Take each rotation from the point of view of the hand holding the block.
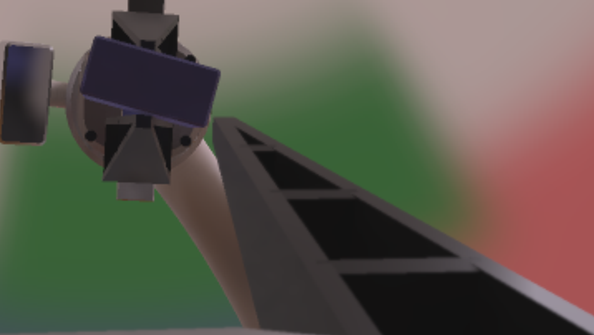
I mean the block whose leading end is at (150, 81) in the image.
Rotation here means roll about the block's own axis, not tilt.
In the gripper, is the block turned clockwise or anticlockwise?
anticlockwise

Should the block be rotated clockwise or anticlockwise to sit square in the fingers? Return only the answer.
clockwise
